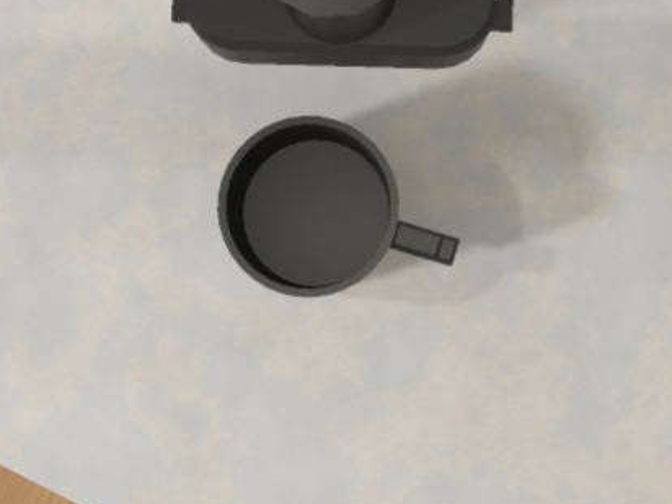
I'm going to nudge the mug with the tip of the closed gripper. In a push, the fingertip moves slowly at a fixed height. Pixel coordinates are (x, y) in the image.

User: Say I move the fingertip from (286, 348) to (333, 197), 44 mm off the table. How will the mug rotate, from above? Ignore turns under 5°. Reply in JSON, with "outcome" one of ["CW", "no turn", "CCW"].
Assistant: {"outcome": "no turn"}
